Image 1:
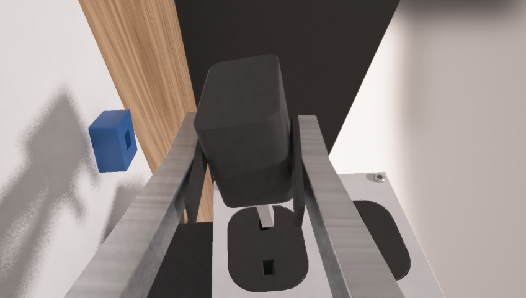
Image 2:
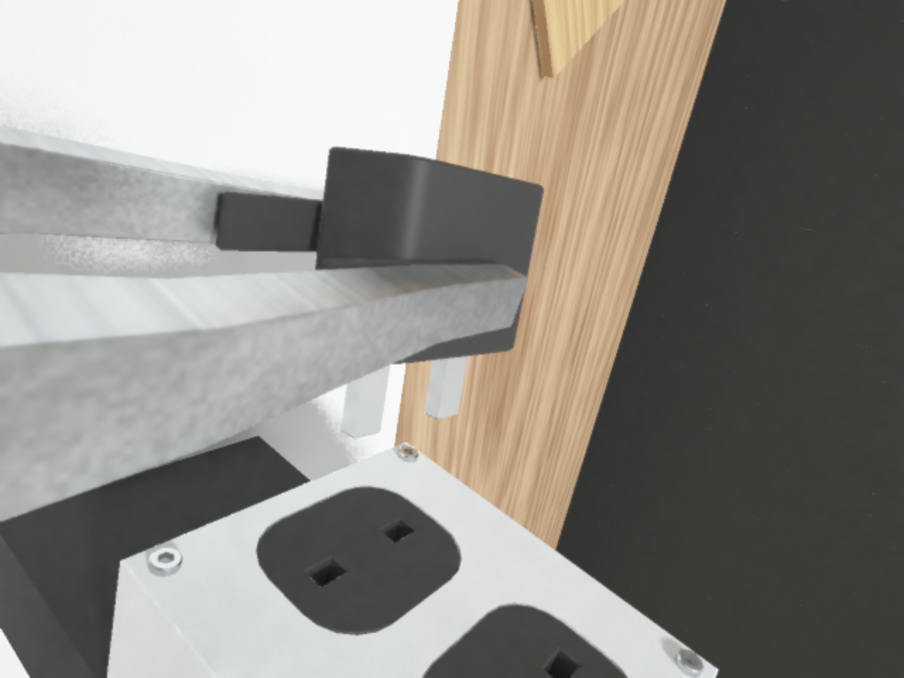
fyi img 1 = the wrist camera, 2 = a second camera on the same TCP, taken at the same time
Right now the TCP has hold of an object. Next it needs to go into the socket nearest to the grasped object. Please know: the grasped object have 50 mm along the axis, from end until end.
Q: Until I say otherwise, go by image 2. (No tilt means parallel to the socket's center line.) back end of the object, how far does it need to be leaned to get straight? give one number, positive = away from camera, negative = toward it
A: -9°
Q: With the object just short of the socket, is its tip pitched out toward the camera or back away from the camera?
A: Out toward the camera
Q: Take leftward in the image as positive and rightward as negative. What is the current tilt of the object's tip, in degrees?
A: -8°
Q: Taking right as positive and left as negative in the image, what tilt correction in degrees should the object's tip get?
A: -8°
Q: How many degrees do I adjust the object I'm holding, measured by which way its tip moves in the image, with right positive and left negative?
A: -8°
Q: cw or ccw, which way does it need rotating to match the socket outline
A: ccw
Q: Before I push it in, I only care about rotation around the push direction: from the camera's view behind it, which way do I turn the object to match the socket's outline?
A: Counterclockwise
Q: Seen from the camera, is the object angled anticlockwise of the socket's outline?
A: No
